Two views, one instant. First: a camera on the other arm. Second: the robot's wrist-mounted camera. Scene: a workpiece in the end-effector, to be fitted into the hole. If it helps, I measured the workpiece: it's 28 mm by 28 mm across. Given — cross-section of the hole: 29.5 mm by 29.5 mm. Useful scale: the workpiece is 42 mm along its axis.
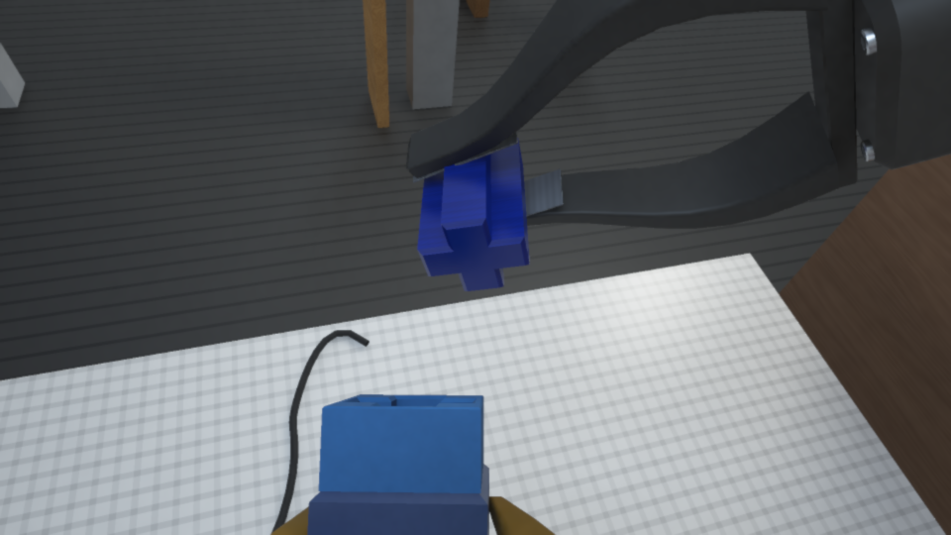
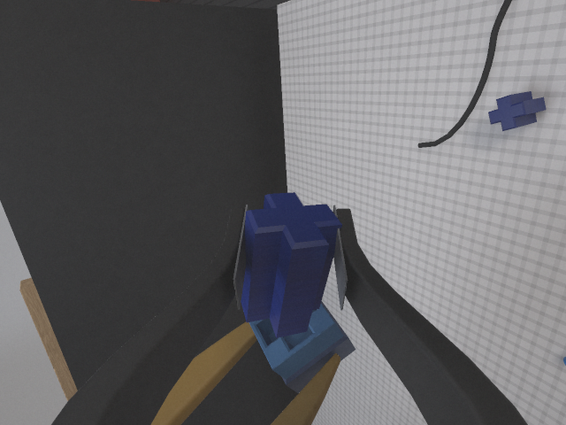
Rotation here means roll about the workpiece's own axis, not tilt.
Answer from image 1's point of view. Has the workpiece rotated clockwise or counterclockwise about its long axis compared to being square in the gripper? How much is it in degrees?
Clockwise, 19 degrees
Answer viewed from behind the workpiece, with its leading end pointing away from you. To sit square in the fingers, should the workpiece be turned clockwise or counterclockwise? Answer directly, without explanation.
Clockwise
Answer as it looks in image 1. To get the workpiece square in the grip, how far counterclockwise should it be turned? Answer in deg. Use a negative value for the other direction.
+19
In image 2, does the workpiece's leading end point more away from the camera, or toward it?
Away
